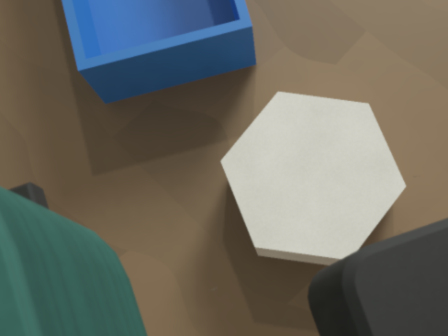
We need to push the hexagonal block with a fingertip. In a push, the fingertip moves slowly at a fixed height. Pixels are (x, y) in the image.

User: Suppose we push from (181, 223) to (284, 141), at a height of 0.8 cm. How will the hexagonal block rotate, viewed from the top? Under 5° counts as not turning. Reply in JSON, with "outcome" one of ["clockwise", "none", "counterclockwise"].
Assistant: {"outcome": "clockwise"}

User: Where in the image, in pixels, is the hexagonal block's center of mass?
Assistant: (311, 182)

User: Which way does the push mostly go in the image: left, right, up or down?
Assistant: right
